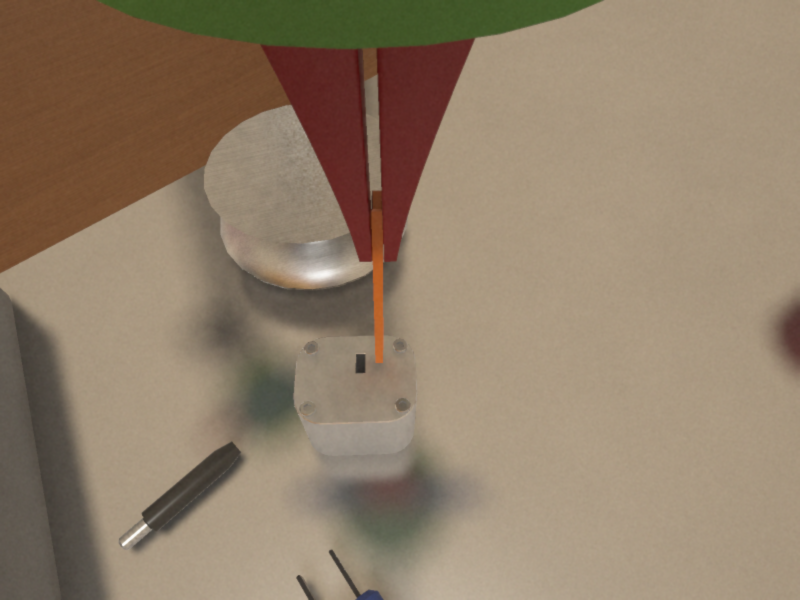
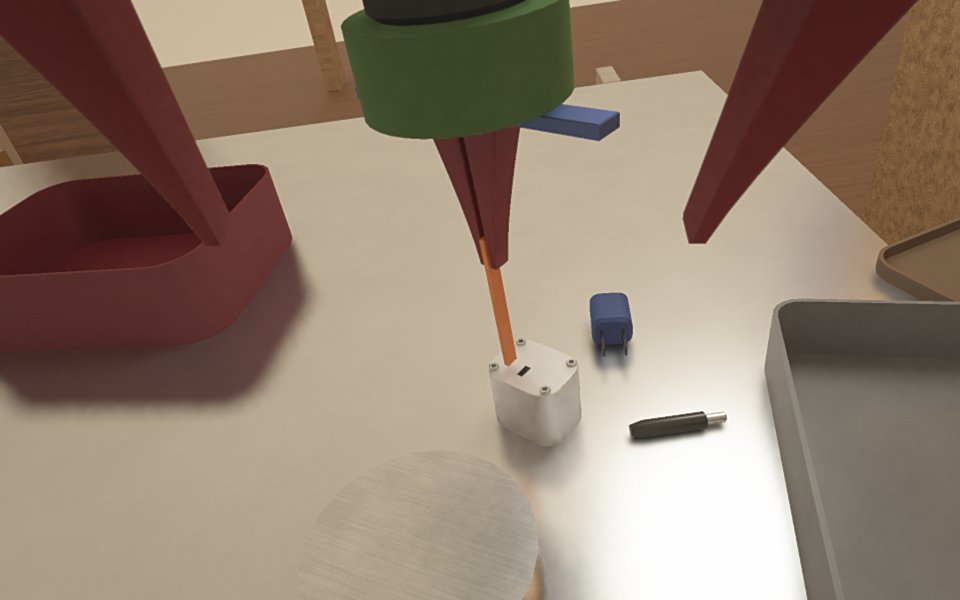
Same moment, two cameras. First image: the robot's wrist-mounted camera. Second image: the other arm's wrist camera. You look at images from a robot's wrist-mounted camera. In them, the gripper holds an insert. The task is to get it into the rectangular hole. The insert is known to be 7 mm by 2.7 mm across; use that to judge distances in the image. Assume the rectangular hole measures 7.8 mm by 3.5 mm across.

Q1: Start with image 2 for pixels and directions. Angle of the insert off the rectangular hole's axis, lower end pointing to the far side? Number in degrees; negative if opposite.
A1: 0.4
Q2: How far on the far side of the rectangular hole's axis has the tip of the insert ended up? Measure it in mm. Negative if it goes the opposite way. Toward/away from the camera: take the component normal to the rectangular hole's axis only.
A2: 3.9
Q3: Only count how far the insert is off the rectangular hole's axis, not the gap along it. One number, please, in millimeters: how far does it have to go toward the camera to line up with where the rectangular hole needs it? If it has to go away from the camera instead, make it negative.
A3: +3.9 mm
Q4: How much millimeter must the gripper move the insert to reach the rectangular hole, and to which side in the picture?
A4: 6.0 mm to the right
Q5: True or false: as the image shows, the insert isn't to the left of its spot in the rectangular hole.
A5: False
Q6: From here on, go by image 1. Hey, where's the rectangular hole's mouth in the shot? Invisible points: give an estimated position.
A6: [360, 363]
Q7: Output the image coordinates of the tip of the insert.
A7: [379, 354]
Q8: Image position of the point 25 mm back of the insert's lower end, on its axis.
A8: [378, 316]
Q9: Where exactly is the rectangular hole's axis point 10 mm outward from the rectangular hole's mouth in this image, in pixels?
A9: [358, 350]
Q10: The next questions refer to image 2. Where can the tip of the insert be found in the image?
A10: [510, 362]
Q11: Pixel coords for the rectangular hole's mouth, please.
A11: [523, 371]
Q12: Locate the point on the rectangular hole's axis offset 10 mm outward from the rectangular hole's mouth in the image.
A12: [521, 356]
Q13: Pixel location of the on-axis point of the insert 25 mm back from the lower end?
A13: [503, 324]
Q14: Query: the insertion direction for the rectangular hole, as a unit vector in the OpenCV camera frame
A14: [0.14, 0.82, 0.56]
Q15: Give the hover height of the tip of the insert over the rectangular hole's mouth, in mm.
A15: 3.8
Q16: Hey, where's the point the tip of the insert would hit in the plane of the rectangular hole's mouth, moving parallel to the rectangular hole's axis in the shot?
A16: [511, 367]
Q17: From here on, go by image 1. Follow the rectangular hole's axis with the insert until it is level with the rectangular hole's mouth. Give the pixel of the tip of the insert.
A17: [379, 359]
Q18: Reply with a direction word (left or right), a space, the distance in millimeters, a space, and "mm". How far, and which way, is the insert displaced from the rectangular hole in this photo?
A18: right 7.1 mm
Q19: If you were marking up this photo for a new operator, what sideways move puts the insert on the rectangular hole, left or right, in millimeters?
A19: Left, 7.1 mm
